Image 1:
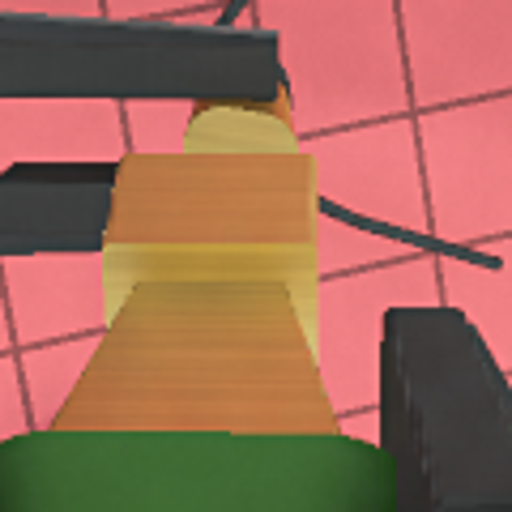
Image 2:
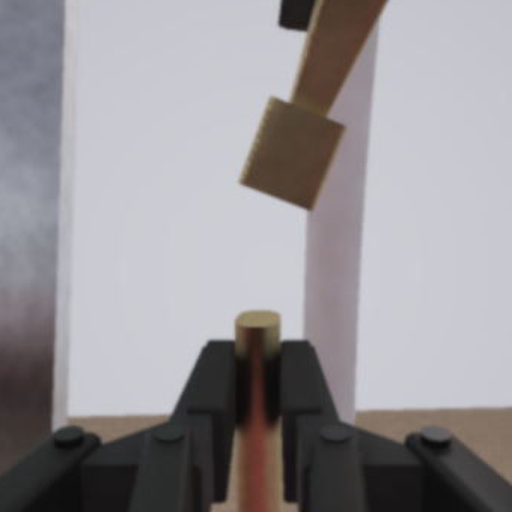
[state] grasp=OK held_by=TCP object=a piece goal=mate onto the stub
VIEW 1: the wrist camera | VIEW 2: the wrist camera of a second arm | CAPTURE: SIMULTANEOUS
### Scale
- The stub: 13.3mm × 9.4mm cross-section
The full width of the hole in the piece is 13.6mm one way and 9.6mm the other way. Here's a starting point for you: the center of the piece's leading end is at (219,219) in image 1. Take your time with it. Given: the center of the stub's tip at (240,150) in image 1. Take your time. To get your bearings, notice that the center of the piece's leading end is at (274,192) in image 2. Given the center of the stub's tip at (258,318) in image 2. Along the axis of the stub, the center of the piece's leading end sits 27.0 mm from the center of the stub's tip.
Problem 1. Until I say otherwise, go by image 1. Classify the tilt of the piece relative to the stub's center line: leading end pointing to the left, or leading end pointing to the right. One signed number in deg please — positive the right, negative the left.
1.6
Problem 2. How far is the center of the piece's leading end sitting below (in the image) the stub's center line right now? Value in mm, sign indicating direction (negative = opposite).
3.4
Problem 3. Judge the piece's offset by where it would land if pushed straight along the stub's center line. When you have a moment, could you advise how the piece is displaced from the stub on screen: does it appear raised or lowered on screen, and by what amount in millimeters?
Lowered, 3.4 mm
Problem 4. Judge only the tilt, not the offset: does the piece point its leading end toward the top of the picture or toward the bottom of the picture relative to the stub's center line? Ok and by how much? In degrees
Up, 20.9 degrees
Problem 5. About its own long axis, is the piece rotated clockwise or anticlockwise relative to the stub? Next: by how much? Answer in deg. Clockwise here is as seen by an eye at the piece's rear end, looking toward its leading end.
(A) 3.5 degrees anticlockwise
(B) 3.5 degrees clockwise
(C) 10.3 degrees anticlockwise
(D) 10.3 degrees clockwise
C
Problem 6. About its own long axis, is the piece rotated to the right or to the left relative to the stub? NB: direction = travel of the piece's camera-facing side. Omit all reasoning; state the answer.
Left
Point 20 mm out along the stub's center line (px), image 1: (239,175)
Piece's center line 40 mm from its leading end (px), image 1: (197,477)
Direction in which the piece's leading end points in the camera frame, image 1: [0.05, -0.46, 0.89]
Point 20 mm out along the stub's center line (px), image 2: (258,225)
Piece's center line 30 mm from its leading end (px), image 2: (331,47)
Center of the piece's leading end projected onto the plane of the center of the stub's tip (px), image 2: (274,320)
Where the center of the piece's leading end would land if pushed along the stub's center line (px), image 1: (223,179)
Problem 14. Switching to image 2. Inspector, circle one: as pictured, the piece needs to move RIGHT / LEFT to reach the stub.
Left
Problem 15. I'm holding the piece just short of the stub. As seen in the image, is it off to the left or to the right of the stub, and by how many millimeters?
To the right, 3.4 mm
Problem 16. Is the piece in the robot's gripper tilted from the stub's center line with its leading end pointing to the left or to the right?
Left
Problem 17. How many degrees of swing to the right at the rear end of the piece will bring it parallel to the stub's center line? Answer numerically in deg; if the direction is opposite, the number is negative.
-20.9
